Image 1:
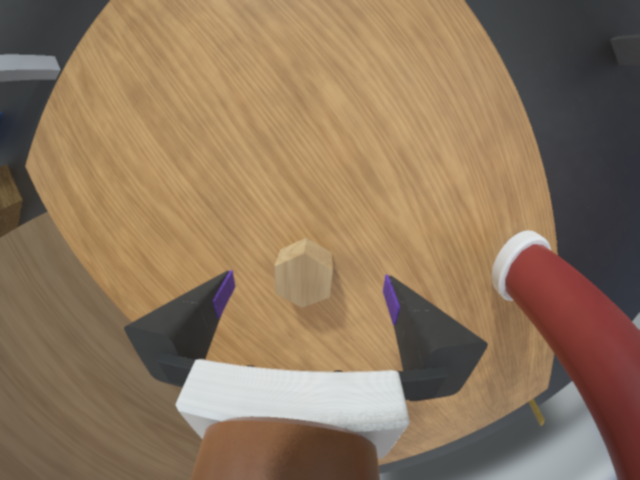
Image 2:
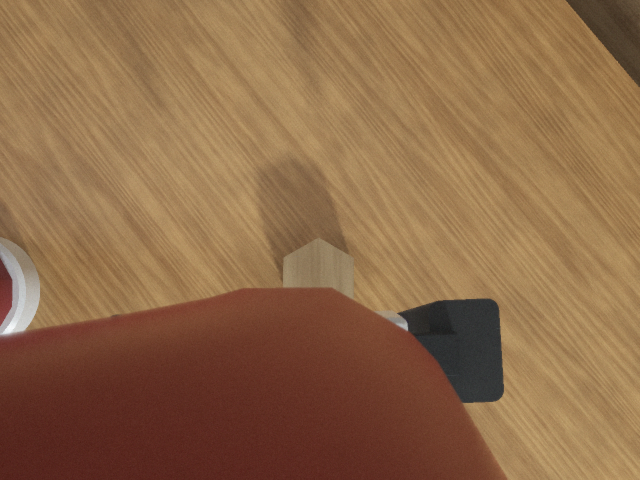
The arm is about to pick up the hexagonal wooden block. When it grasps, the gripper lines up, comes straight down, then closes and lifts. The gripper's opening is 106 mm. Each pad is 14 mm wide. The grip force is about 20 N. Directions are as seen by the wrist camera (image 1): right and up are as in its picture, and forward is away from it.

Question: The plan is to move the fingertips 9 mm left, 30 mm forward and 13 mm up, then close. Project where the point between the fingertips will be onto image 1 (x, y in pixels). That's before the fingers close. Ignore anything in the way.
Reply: (298, 260)

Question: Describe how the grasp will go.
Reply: The fingers miss it, and close on air.
